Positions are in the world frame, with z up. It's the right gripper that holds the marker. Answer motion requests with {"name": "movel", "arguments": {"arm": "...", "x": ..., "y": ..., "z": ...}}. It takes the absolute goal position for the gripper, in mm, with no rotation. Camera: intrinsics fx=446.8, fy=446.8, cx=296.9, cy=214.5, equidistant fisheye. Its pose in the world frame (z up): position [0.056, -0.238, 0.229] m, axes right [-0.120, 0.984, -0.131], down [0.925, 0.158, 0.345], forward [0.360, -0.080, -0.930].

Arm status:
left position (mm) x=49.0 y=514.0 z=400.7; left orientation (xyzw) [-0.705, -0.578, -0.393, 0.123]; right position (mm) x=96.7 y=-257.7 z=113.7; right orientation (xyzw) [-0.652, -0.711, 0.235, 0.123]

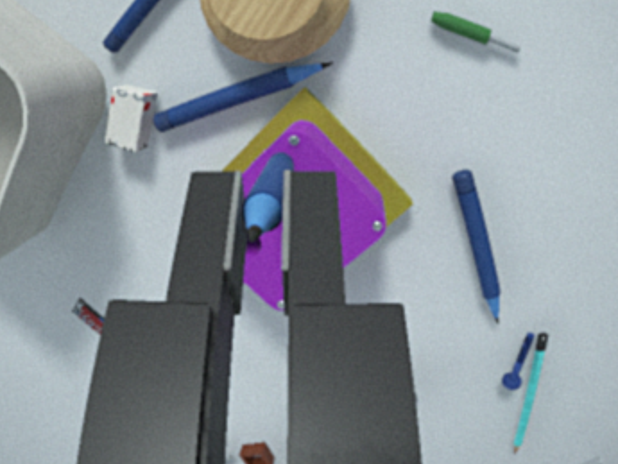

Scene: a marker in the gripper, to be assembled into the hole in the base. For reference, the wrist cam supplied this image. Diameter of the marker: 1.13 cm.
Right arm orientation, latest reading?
[-0.652, -0.711, 0.235, 0.123]
